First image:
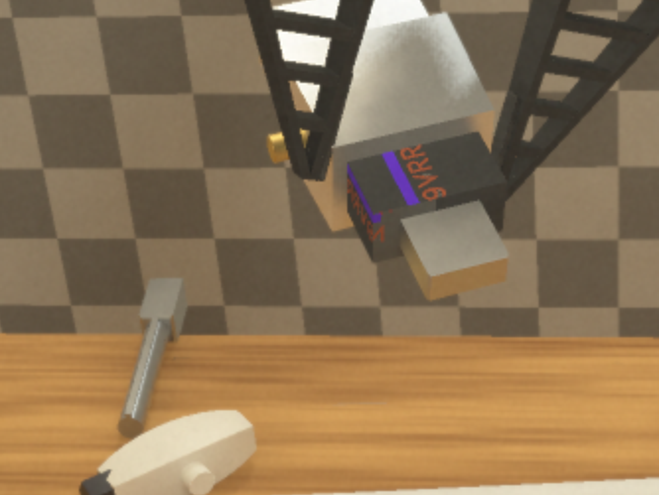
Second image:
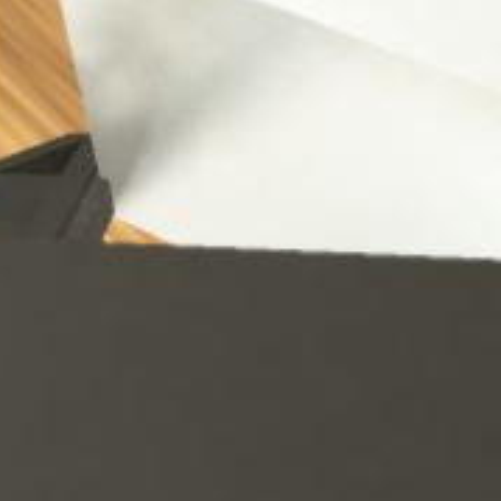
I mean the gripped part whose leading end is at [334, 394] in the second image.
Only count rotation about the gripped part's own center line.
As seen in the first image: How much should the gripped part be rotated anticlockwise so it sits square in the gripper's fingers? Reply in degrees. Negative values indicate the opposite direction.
-25
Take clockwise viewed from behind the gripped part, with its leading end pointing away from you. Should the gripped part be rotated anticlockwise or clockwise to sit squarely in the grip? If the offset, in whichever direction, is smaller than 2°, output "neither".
anticlockwise
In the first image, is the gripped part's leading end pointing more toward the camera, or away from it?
toward
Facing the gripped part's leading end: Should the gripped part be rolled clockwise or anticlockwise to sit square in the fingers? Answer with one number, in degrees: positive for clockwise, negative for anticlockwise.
25
